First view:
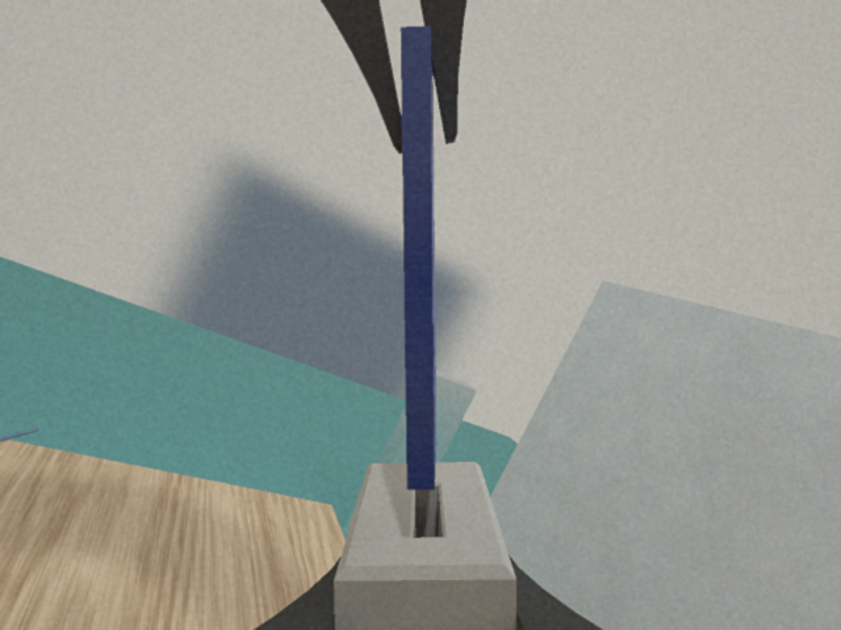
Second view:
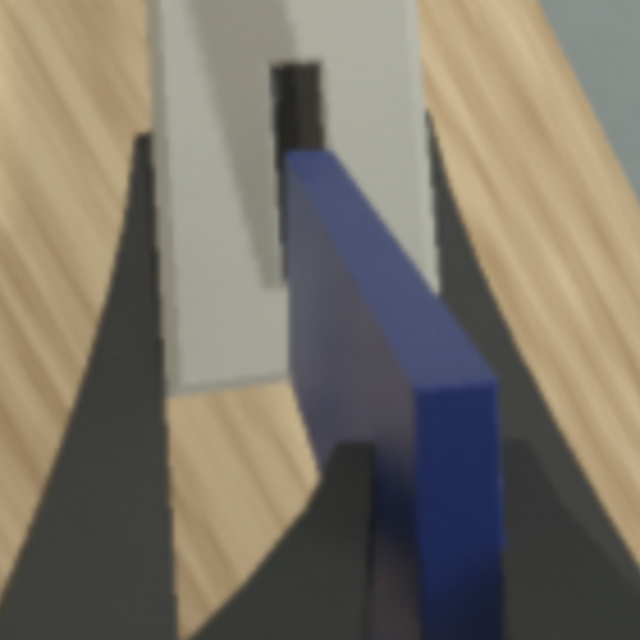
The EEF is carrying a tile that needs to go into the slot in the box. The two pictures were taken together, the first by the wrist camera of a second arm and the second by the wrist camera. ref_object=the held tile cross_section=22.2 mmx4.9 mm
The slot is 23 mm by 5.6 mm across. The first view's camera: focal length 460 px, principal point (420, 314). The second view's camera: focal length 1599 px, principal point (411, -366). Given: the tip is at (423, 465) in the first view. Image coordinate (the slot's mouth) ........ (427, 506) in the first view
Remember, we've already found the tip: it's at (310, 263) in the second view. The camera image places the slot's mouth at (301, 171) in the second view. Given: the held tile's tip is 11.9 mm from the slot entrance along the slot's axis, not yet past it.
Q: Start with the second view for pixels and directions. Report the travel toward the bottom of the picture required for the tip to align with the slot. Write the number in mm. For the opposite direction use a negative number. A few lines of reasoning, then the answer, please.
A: Tip at (310, 263), slot at (301, 171)
Gap along the axis ≈ 11.9 mm
Pushed straight in, it lands at (299, 237)
Its miss has a component of 65.9 px toward the bottom of the picture
Scale that way ≈ 9.51 px/mm
Offset = 65.9 / 9.51 = 6.9 mm
=> -6.9
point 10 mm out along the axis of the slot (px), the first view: (426, 461)
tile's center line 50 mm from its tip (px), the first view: (420, 209)
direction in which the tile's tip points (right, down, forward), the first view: [0.01, 1.00, 0.07]
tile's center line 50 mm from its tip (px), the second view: (386, 428)
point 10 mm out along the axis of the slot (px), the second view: (311, 189)
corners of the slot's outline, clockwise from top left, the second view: (269, 67), (319, 62), (334, 277), (282, 283)
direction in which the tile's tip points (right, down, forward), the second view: [-0.17, 0.15, 0.97]
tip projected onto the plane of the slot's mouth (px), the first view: (424, 523)

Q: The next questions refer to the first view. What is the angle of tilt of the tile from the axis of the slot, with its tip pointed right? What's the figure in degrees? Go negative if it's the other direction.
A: 0
